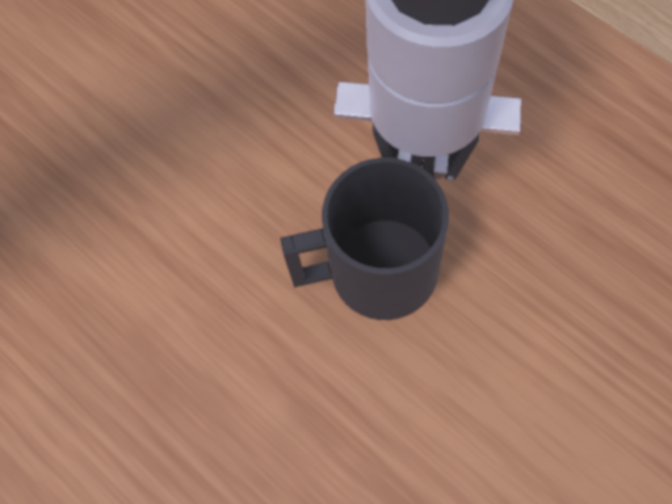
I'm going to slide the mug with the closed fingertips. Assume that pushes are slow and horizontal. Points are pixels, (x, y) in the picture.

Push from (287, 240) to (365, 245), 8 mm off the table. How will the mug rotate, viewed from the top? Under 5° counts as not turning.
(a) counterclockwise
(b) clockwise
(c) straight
b
